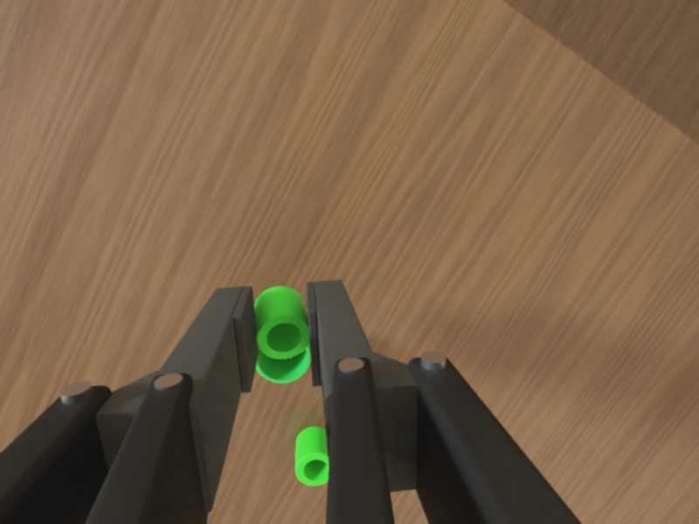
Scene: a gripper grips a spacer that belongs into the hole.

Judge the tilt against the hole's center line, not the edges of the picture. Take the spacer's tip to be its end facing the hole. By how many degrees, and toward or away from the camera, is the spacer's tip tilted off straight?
9 degrees, toward the camera.

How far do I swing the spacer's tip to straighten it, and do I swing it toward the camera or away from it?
9°, away from the camera

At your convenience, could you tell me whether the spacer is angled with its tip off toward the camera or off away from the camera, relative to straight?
Toward

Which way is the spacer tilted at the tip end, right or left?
Left

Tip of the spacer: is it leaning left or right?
Left.

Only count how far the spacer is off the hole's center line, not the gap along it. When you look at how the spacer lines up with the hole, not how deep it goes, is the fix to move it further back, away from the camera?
Yes

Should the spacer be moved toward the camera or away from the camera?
away from the camera

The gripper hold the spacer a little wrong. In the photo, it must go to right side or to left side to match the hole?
Right side
